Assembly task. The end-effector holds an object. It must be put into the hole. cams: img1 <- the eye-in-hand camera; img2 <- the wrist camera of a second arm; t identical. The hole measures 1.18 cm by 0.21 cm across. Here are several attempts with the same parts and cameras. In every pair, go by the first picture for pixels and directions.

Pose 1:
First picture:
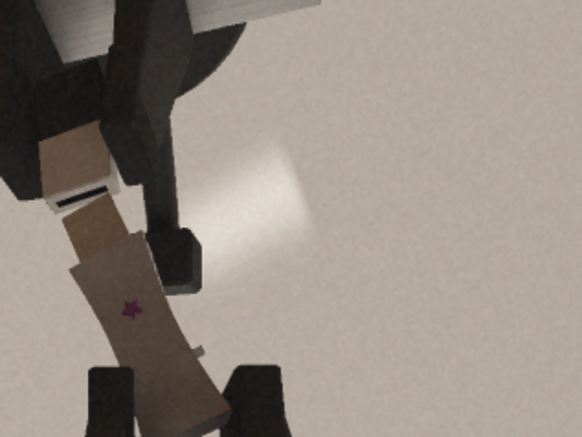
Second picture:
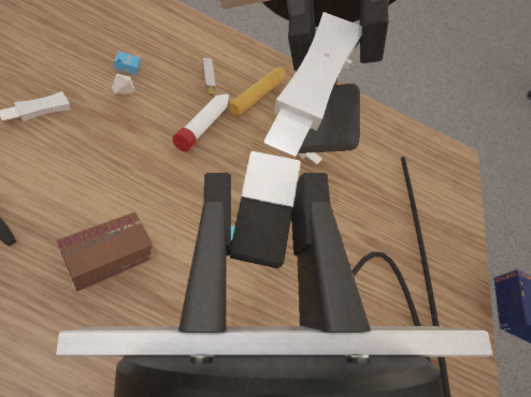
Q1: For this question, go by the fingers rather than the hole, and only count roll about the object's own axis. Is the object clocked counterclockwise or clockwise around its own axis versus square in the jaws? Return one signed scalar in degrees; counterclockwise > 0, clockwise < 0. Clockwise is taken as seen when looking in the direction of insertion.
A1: +18
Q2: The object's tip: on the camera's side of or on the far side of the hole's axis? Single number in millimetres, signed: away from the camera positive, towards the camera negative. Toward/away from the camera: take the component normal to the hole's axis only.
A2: -1
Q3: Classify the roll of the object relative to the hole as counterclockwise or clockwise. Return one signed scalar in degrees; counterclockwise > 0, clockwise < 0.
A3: -1

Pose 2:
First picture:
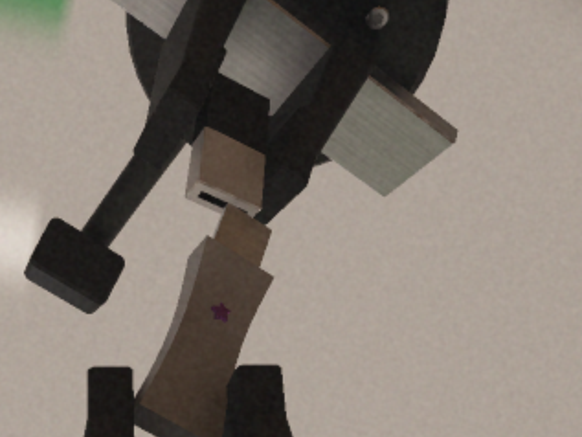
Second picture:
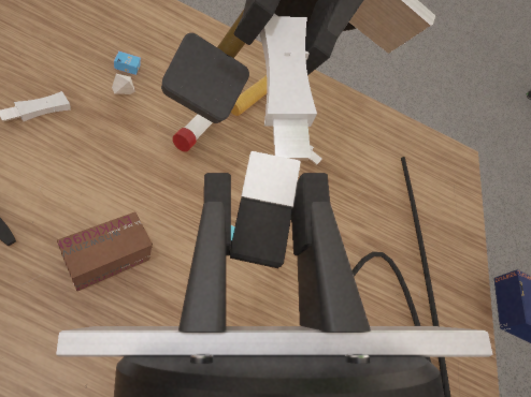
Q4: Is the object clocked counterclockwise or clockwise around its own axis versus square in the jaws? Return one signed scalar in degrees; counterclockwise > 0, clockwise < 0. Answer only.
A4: -23
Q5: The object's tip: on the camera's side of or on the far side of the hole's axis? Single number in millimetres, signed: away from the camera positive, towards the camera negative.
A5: +2
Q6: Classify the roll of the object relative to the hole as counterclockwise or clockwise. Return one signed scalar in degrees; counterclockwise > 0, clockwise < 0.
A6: +2

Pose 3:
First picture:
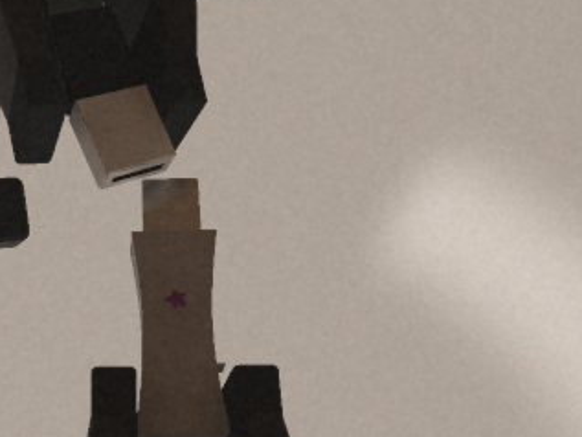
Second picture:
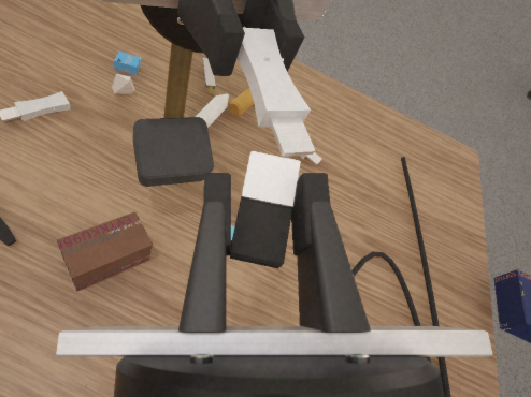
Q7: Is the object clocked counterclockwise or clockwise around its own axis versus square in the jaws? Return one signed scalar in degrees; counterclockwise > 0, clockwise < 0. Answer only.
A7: 0
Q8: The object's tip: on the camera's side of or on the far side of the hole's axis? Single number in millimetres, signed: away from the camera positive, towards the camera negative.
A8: +6
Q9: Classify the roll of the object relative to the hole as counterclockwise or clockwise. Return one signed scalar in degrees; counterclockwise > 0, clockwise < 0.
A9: +15

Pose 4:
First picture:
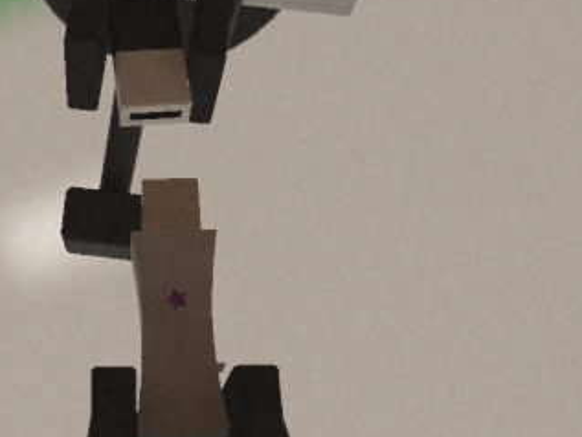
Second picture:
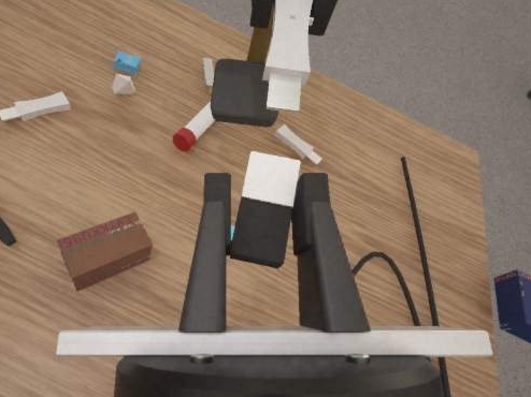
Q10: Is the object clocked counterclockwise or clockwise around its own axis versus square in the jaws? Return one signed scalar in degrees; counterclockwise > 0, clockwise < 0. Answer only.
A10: 0
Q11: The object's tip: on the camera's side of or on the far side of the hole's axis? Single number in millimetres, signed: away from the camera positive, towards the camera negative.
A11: -6
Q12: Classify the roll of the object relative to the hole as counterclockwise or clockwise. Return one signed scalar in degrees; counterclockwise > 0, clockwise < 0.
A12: +2

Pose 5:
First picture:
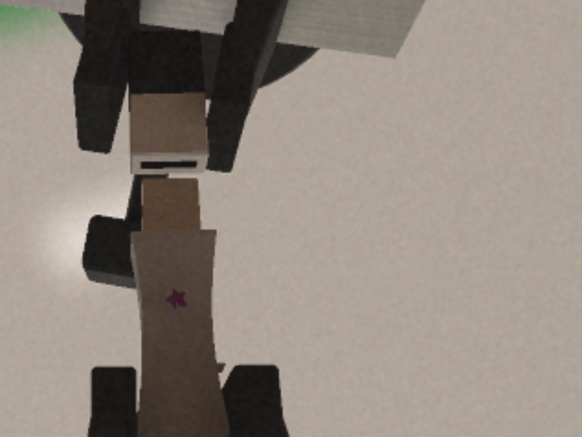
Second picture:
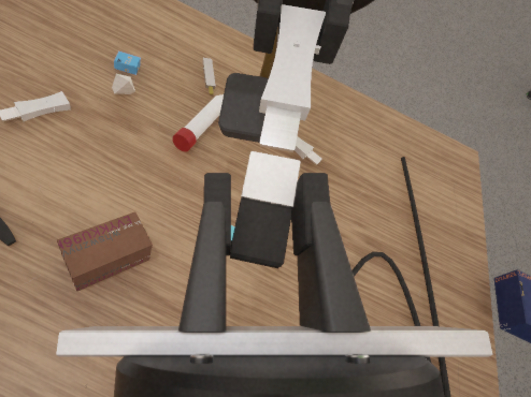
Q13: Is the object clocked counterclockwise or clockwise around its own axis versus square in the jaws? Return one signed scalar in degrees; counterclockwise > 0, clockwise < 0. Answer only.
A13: 0
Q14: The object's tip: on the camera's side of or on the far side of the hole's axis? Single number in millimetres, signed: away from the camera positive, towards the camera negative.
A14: 0
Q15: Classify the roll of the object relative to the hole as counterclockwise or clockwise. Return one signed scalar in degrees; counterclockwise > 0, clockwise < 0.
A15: 0
